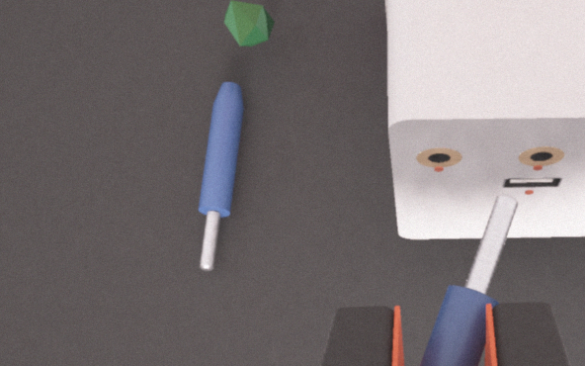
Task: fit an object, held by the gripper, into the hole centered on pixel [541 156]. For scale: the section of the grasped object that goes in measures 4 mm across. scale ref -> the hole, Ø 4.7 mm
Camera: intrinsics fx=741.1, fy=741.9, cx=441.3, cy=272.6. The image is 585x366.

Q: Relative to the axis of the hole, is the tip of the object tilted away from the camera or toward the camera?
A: toward

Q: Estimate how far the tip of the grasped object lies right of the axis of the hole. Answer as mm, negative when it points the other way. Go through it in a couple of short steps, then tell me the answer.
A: Tip at (508, 197), hole at (541, 156)
Gap along the axis ≈ 17.9 mm
Pushed straight in, it lands at (503, 103)
Its miss has a component of 34.3 px left
Scale that way ≈ 5.22 px/mm
Offset = 34.3 / 5.22 = 6.6 mm
Answer: -6.6

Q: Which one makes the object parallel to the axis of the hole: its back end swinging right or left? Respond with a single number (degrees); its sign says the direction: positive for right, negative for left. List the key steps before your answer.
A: Tip at (508, 197)
20 mm back along its center line: (469, 306)
If it were straight, that would be at (514, 311)
The difference has a component of 44.7 px left
At about 6.04 px/mm, that's 44.7 / 6.04 = 7.4 mm
Its back end leans asin(7.4 / 20) = 22° that way, so its tip points right
Answer: +22

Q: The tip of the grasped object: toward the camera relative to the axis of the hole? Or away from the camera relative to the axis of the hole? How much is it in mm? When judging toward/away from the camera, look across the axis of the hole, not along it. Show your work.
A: Tip at (508, 197), hole at (541, 156)
Gap along the axis ≈ 17.9 mm
Pushed straight in, it lands at (503, 103)
Its miss has a component of 55.3 px toward the camera
Scale that way ≈ 2.35 px/mm
Offset = 55.3 / 2.35 = 23.5 mm
Answer: toward, 23.5 mm

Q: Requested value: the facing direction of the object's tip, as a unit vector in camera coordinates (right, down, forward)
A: [0.34, -0.93, 0.17]

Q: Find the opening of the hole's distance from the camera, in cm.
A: 15.7 cm
